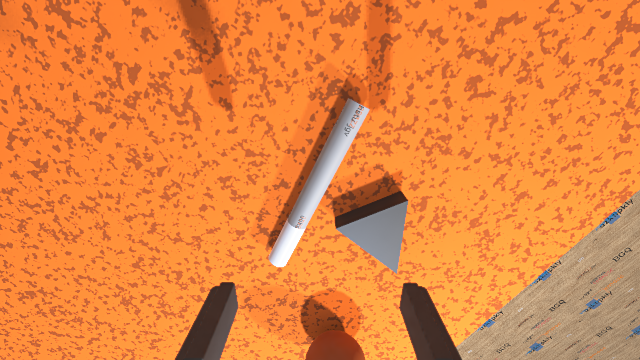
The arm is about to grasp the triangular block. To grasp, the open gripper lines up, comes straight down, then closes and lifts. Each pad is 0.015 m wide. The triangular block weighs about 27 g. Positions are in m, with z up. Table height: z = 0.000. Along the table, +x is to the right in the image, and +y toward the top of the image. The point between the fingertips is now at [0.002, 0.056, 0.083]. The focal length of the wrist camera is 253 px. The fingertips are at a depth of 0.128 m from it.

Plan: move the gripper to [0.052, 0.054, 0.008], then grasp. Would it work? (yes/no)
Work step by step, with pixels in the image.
Open fingertips: [330, 220] and [436, 220]
Their height above the table: 0.008 m
Way in: clear.
The fingers overlap it by 0.009 m from their tips.
Width at the pads: 0.051 m
Once gripped, the pads press on it head-on.
Weight: about 27 g
Center of mass: [377, 229], 0.011 m horizontally from the middle of where it's gripped
The pads can hold that.
Answer: yes

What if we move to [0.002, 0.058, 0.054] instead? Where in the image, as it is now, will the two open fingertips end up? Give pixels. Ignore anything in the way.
[251, 254] and [386, 254]

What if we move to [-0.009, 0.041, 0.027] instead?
[248, 248] and [361, 249]

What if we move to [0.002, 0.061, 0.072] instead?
[242, 270] and [395, 271]

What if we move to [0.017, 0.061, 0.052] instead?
[275, 248] and [410, 248]
